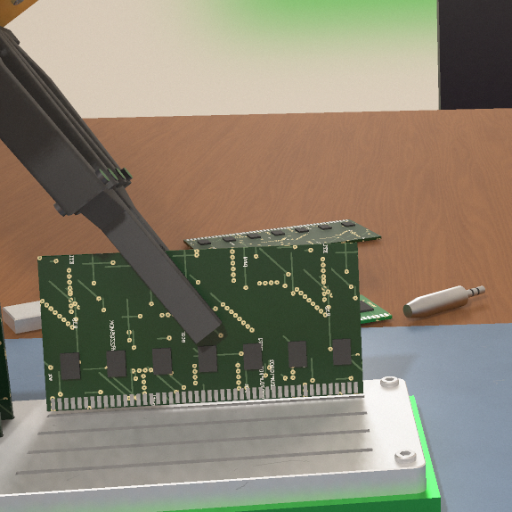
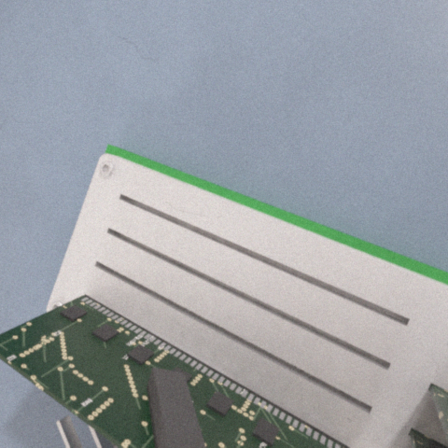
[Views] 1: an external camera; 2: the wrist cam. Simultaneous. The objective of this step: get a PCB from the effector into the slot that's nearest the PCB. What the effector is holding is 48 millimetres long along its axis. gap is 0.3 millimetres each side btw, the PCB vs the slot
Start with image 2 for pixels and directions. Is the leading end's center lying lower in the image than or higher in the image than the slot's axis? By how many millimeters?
higher, 0.2 mm
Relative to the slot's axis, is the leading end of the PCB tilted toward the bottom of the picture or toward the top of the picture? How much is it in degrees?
up, 9 deg
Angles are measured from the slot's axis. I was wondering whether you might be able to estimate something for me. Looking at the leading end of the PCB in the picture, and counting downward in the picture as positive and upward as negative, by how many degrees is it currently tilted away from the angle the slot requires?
-9°
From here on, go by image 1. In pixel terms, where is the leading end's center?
[207, 402]
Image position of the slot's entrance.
[208, 406]
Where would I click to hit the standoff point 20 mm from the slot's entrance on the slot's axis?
[203, 346]
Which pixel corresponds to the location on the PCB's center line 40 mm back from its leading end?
[201, 276]
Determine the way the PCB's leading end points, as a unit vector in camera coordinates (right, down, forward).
[0.03, 1.00, 0.08]
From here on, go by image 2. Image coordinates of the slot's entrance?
[198, 363]
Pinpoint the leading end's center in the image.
[197, 364]
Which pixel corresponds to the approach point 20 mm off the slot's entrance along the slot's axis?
[176, 381]
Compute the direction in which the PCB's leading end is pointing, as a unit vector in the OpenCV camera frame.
[0.51, -0.07, 0.86]
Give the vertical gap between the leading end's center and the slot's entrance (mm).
1.4 mm
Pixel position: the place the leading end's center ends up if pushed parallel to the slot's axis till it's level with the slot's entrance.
[199, 362]
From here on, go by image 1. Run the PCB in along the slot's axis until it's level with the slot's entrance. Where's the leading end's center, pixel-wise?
[208, 406]
